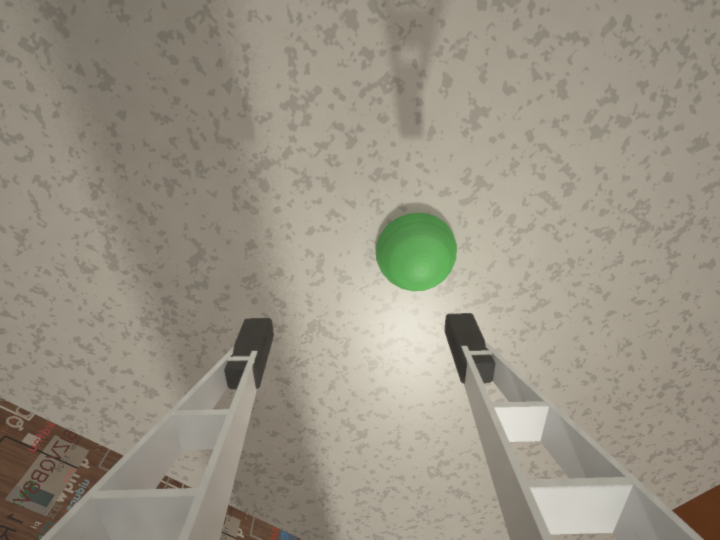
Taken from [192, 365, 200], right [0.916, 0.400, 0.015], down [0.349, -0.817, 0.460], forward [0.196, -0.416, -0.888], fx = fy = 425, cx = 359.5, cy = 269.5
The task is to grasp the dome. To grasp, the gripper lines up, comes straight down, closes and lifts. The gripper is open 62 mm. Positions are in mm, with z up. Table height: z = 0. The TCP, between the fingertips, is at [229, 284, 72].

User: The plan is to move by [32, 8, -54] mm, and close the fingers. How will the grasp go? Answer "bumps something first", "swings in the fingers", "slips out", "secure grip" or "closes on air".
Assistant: slips out
